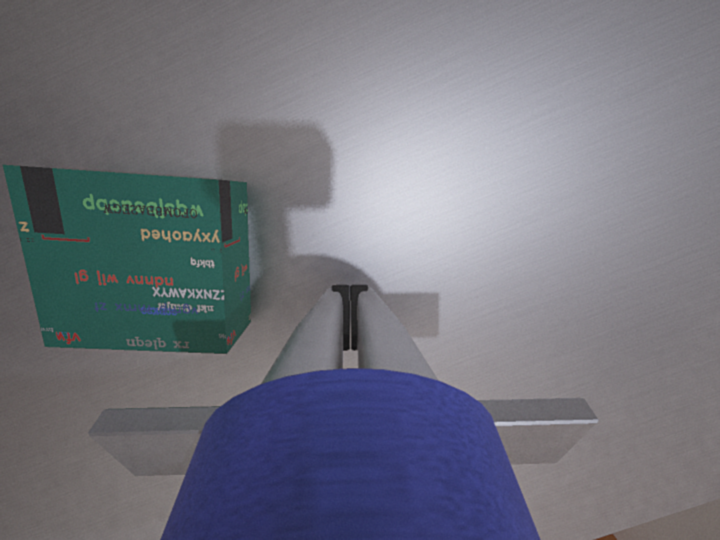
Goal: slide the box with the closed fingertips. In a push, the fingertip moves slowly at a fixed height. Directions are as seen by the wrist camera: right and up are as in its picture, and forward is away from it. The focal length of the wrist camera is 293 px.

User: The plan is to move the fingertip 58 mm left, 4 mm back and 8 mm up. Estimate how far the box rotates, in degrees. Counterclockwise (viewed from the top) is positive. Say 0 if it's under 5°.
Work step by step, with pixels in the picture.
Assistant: The push goes from [349, 292] to [199, 273].
In the picture, it goes mostly left.
The center of mass is at [152, 259]. Projected to the push's height, it's at [134, 265].
The push's line passes through the center of mass.
Pushing left, through the center of mass, slides it with almost no turn.
Answer: 0

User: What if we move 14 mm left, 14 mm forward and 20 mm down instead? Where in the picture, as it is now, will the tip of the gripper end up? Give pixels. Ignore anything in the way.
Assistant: [319, 335]
